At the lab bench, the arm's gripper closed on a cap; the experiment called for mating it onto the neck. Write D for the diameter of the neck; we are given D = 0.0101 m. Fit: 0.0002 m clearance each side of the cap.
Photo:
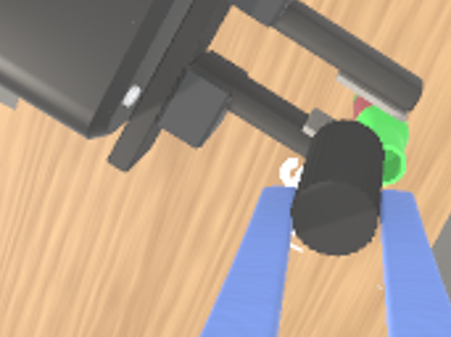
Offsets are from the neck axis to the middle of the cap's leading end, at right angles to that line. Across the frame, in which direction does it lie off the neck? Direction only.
left

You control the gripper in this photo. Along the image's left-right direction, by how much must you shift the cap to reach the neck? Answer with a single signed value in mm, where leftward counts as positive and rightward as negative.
-7.8 mm

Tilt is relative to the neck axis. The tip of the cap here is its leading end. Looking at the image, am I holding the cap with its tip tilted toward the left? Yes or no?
No

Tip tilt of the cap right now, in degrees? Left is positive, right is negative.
-5°

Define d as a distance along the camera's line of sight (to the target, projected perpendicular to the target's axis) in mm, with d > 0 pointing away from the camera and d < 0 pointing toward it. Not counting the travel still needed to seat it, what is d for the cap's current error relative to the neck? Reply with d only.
-9.2
